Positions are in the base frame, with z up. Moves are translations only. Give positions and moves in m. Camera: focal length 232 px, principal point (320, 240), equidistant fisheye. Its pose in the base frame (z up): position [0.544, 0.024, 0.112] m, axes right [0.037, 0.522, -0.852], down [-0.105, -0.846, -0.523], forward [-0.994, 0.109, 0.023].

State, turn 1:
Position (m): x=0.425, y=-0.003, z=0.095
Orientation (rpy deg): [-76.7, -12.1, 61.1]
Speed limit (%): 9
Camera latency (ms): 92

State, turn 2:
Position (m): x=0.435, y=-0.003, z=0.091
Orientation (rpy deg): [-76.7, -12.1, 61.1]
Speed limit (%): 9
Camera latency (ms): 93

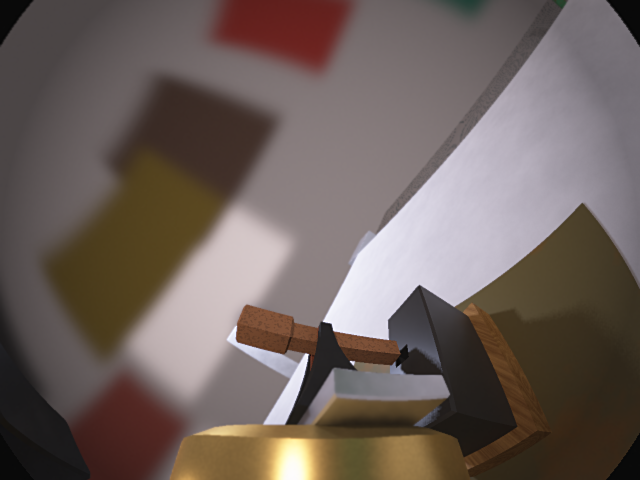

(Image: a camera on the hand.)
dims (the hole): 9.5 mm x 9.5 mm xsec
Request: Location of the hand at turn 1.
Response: x=0.425, y=-0.003, z=0.095

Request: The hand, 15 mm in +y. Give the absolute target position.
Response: x=0.435, y=0.012, z=0.091
